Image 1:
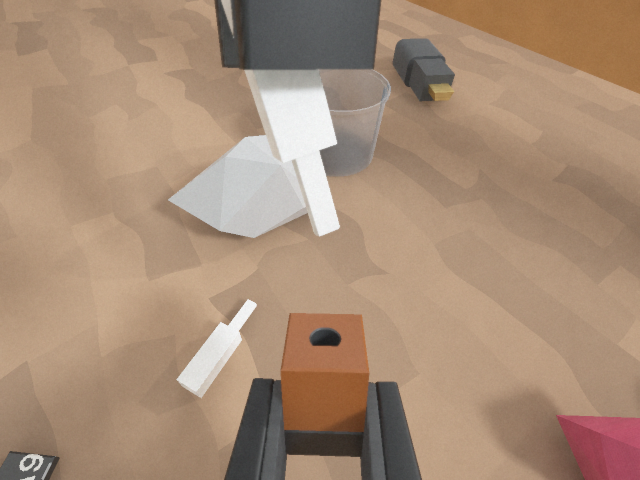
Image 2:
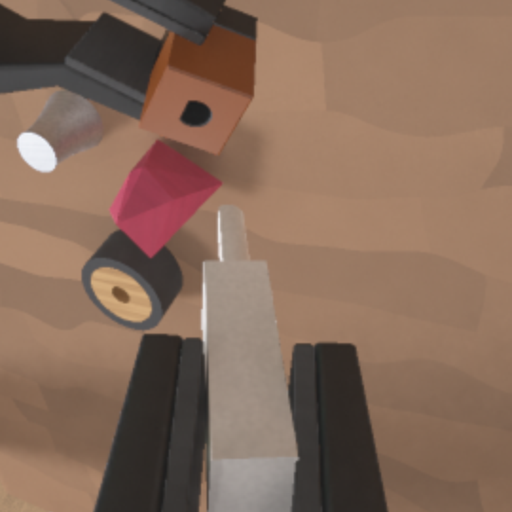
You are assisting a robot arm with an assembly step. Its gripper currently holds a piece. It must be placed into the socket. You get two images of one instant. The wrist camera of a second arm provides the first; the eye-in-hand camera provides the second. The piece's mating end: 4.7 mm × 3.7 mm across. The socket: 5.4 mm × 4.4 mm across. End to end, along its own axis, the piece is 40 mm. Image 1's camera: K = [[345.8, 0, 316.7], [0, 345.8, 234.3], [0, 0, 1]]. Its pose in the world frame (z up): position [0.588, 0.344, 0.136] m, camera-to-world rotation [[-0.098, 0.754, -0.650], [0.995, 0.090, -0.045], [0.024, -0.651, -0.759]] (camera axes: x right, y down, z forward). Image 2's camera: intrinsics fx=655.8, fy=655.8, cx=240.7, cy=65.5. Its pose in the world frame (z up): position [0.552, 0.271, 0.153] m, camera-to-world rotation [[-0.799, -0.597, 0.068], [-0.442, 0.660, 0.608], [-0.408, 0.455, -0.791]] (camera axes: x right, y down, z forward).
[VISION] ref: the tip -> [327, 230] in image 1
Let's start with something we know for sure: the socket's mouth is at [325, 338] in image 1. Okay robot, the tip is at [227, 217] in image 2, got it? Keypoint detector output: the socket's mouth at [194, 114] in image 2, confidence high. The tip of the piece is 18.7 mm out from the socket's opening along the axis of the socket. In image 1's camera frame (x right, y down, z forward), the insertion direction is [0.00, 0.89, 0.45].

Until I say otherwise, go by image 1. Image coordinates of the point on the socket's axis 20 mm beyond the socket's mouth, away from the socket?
[326, 242]
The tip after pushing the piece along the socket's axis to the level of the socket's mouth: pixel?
[325, 313]
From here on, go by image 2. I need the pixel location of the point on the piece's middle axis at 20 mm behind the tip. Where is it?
[236, 322]
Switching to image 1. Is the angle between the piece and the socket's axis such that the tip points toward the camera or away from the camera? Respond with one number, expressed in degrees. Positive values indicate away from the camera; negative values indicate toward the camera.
-1
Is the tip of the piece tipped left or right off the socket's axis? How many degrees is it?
16° right
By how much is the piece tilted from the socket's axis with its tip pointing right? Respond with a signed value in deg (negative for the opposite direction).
16
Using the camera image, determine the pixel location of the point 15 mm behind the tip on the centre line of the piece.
[303, 148]
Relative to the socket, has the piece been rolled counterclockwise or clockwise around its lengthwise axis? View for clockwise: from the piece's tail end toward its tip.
counterclockwise
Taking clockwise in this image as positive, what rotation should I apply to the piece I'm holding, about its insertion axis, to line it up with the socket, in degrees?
+20°
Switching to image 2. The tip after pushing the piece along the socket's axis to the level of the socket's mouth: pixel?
[234, 128]
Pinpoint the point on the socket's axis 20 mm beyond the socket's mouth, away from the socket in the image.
[179, 209]
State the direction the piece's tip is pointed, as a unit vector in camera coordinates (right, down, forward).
[-0.07, -0.40, 0.91]
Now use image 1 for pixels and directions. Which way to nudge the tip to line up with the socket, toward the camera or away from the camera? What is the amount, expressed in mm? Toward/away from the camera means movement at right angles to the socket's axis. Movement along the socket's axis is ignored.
7.2 mm toward
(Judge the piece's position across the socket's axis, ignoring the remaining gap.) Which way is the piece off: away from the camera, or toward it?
away
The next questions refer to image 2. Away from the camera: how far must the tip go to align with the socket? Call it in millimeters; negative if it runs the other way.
-2.2
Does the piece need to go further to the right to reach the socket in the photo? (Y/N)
N
